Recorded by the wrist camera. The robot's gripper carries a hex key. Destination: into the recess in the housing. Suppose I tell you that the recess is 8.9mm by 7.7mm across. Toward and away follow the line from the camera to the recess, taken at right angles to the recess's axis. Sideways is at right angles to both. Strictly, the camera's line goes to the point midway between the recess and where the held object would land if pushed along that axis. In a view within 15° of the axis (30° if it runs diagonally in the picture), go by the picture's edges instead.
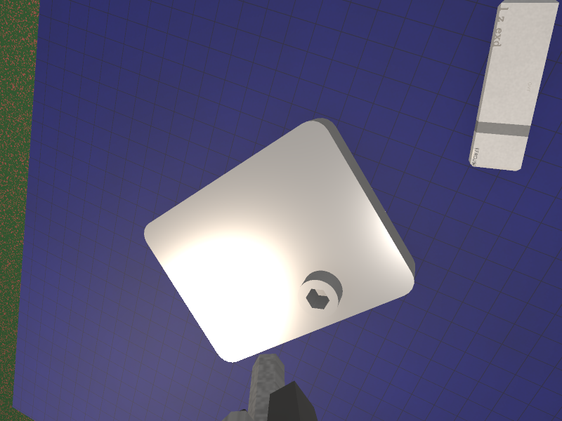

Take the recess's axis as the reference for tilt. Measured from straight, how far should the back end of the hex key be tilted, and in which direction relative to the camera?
10°, away from the camera

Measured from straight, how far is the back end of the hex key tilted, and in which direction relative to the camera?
10°, toward the camera

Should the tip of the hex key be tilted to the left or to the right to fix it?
The tip should be tilted to the right.

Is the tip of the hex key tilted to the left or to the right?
The tip is tilted to the left.

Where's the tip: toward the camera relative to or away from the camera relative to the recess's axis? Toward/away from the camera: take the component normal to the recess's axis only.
Toward

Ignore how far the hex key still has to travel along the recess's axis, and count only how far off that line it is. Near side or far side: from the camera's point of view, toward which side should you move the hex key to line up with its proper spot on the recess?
Far side

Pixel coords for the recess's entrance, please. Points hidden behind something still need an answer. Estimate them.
x=317, y=299

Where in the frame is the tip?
x=268, y=365

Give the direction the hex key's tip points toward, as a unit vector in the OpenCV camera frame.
[0.00, -0.25, 0.97]

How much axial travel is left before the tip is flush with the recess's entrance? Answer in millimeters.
44.5 mm

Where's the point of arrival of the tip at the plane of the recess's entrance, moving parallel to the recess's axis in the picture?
x=311, y=290

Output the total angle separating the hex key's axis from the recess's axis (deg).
19°
